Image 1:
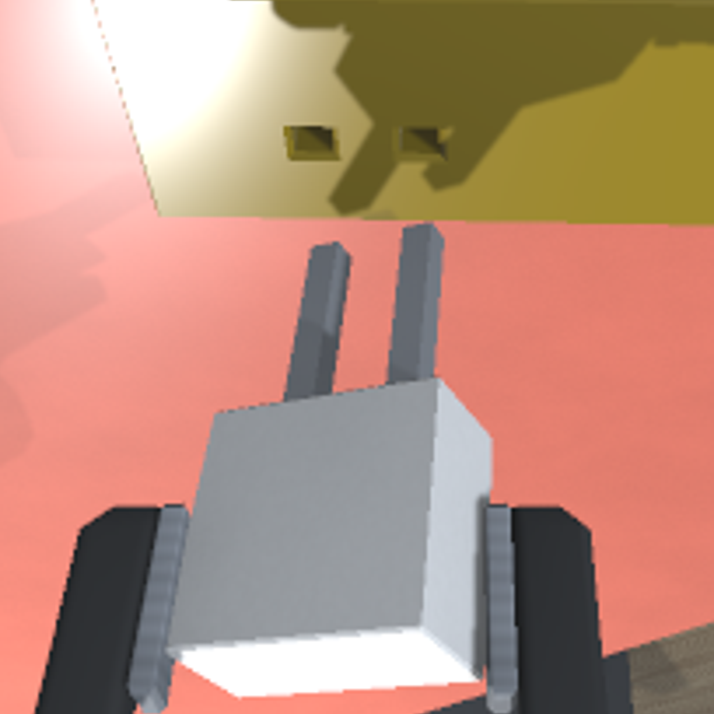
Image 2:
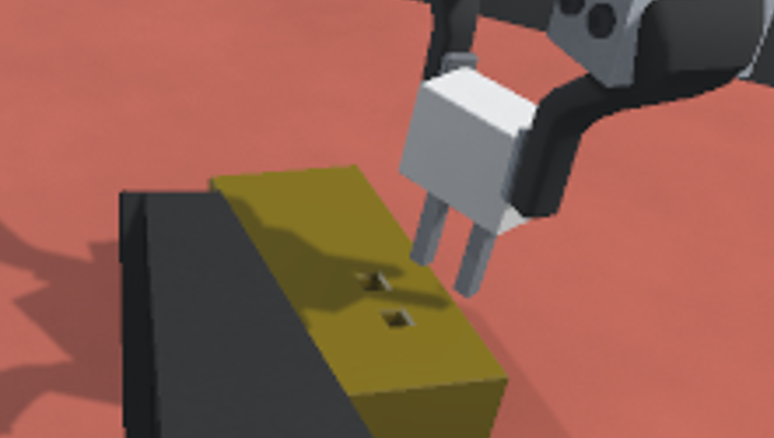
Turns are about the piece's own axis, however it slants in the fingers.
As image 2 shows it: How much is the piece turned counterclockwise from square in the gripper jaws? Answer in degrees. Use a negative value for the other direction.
24

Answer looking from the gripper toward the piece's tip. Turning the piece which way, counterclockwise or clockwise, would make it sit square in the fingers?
Clockwise

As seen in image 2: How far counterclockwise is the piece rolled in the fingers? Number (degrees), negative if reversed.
24

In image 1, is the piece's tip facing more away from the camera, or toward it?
Away

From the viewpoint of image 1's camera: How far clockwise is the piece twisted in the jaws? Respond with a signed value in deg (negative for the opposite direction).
-24
